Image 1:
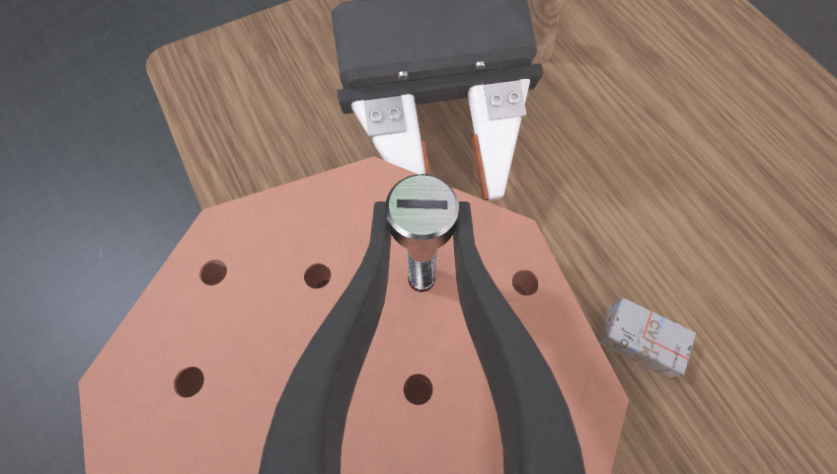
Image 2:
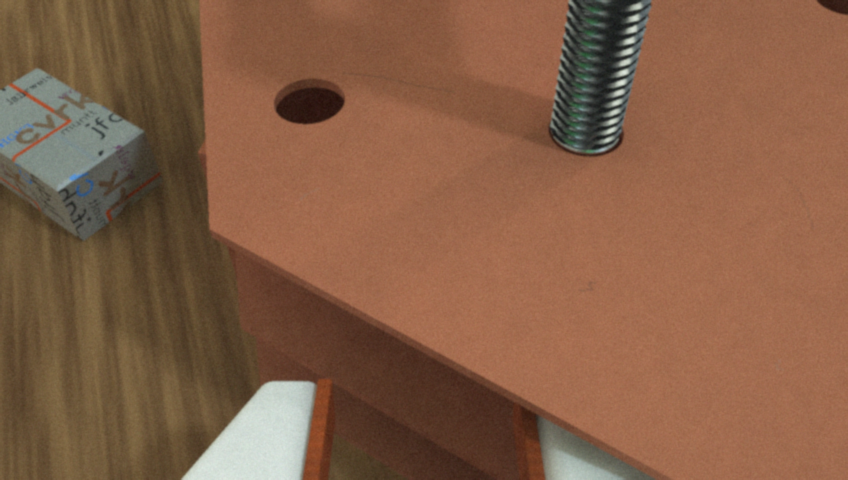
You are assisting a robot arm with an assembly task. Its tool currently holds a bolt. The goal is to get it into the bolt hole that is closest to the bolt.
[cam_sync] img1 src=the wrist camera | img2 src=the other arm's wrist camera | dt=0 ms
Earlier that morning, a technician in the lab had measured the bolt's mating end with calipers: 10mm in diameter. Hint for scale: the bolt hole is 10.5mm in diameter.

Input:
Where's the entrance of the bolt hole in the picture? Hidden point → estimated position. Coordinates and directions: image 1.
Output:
(421, 279)

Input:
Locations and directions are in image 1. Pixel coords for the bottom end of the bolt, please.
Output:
(422, 277)

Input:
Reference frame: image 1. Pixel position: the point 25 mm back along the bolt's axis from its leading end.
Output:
(422, 255)

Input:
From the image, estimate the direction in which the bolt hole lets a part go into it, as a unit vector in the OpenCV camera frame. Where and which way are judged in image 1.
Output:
[-0.02, 0.39, 0.92]

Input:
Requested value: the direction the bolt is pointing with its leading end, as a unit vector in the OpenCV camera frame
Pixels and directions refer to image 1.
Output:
[0.00, 0.39, 0.92]

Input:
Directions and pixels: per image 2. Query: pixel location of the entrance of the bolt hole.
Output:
(586, 131)

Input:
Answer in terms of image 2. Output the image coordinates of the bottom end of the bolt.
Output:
(584, 132)

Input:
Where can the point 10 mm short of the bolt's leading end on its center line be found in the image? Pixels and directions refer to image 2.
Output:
(595, 74)

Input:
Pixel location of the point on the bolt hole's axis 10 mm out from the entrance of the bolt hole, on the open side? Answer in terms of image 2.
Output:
(596, 73)

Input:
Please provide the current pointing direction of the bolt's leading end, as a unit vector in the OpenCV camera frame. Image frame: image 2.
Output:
[0.00, 0.65, 0.76]

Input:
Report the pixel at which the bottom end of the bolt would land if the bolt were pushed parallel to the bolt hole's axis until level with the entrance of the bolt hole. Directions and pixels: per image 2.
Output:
(584, 133)

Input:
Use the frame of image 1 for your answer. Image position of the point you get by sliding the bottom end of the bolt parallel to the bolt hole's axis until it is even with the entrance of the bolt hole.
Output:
(422, 277)

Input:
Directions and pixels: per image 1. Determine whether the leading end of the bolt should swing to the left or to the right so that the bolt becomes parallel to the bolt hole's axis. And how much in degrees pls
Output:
Left, 1°

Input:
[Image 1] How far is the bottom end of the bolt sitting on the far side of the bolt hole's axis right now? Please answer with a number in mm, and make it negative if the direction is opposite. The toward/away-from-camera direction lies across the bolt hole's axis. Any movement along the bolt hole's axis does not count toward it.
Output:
+1

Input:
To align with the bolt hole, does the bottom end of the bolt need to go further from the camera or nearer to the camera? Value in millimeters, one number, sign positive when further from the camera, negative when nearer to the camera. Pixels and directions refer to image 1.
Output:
-1

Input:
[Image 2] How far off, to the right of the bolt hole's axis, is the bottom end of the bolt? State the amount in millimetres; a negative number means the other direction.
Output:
0
